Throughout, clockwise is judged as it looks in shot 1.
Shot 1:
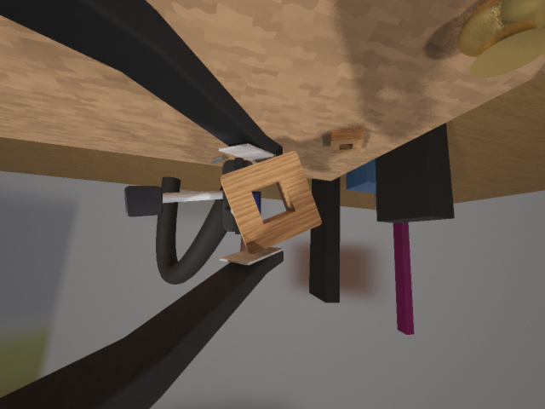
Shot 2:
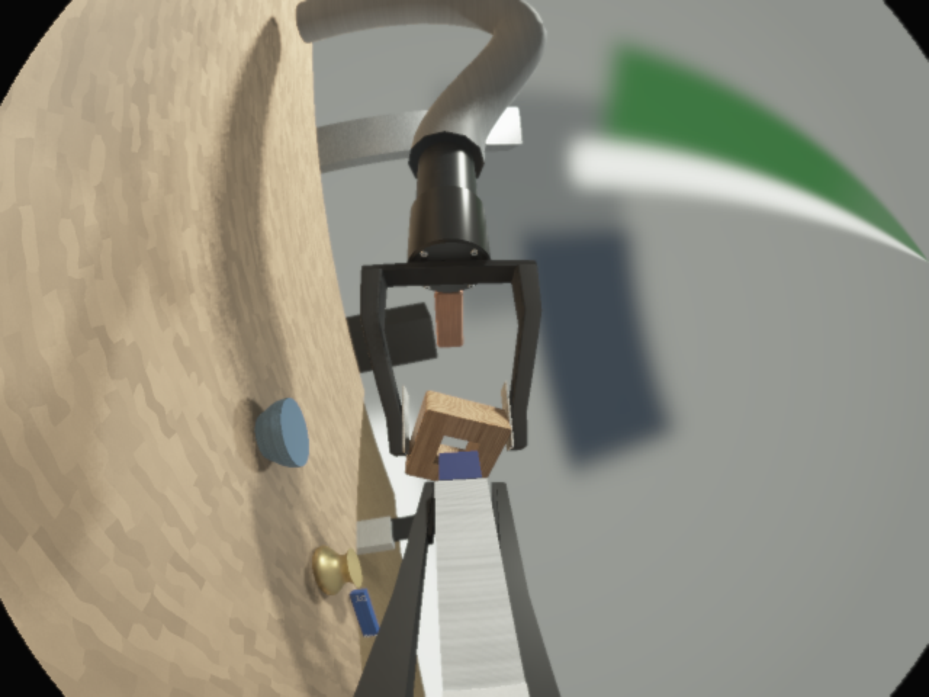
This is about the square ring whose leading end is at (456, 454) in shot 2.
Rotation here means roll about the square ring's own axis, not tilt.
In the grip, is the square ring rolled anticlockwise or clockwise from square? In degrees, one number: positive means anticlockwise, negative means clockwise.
20.5
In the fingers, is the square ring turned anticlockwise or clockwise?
Anticlockwise
